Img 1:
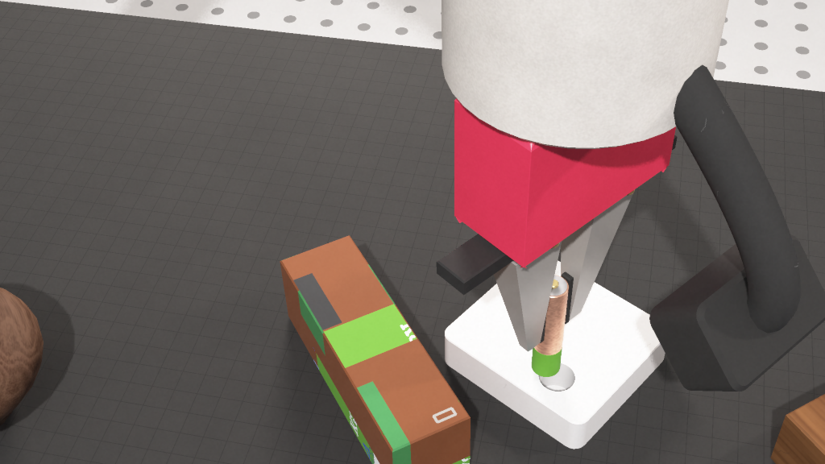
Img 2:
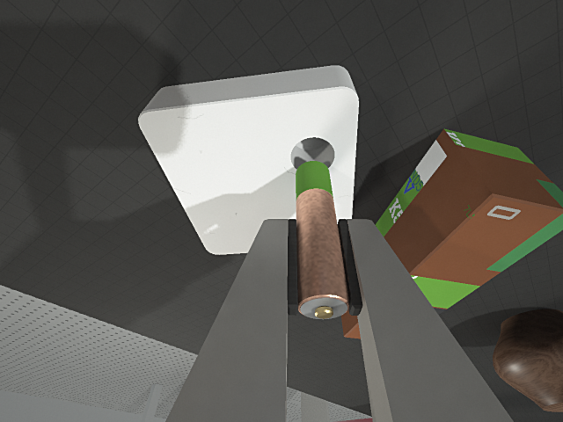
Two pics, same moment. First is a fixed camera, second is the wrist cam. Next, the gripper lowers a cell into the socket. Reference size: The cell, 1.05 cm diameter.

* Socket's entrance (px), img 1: (556, 376)
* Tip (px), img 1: (545, 366)
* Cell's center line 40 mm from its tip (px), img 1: (552, 293)
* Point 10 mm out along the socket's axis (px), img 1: (558, 359)
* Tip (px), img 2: (312, 174)
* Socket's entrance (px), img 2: (312, 156)
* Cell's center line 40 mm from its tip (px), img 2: (322, 291)
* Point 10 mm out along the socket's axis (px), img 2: (314, 178)
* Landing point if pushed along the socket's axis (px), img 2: (312, 171)
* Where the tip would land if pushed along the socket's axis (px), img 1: (545, 368)
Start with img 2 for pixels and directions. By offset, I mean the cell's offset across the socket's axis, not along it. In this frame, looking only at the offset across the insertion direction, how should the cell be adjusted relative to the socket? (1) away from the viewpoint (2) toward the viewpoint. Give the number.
2
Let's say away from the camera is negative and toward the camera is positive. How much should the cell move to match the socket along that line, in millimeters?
+5.6 mm
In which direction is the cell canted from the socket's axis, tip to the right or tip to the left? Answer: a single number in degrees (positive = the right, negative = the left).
0
